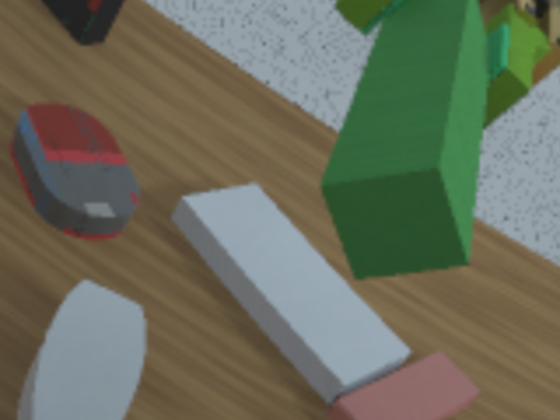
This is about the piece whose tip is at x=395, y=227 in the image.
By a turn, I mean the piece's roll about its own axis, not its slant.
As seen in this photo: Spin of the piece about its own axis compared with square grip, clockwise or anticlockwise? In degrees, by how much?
Clockwise, 31 degrees
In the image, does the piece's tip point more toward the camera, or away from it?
Toward
